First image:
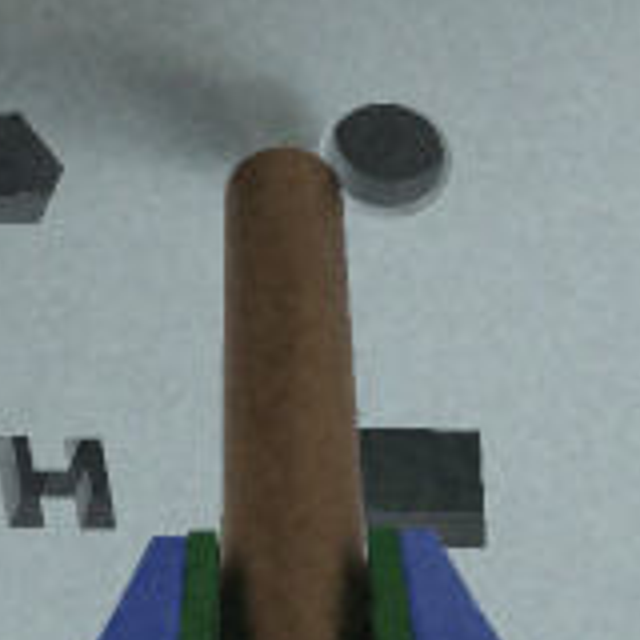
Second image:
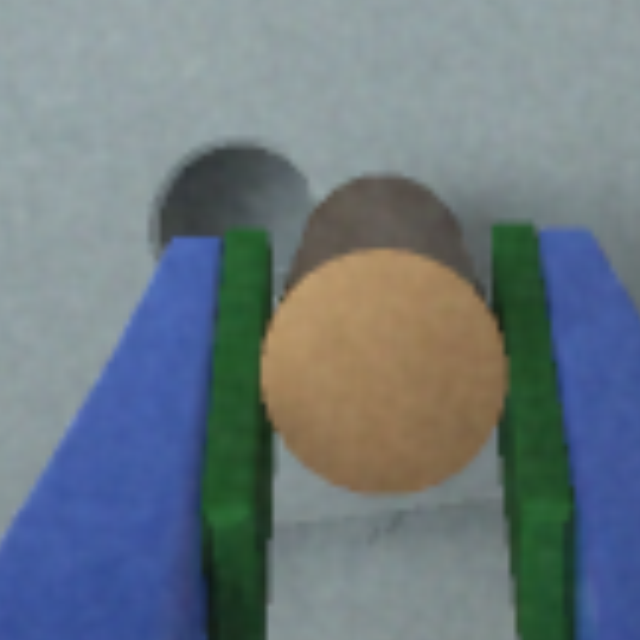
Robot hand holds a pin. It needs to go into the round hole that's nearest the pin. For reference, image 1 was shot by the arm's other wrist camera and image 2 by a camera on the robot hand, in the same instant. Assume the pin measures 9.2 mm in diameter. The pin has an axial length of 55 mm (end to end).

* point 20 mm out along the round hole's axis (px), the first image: [356, 288]
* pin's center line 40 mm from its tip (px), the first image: [293, 570]
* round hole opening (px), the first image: [384, 160]
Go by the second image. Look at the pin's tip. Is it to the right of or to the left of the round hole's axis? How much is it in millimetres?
right, 7 mm
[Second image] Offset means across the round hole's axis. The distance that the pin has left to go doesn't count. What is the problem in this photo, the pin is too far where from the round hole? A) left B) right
B
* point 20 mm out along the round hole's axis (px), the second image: [283, 302]
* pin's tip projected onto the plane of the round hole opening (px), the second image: [362, 230]
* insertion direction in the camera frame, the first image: [0.20, -0.52, 0.83]
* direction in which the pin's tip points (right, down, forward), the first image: [0.04, -0.63, 0.78]
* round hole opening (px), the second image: [241, 227]
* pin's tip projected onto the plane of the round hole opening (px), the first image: [296, 151]
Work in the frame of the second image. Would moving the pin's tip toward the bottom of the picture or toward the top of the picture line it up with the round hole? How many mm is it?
0 mm
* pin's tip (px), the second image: [382, 256]
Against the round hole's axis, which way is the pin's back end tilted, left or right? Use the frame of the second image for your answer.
left
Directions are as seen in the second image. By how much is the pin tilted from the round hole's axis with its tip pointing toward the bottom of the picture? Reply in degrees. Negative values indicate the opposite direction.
7
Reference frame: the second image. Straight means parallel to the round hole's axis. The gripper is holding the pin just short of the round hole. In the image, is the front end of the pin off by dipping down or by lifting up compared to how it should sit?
down
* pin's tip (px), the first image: [283, 195]
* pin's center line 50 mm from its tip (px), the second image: [383, 357]
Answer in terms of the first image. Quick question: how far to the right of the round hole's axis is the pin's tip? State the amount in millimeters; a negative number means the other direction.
-7
